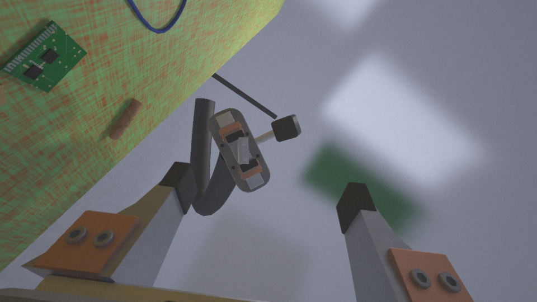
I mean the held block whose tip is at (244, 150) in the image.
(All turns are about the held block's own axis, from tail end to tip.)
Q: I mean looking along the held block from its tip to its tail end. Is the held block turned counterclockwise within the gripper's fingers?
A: No
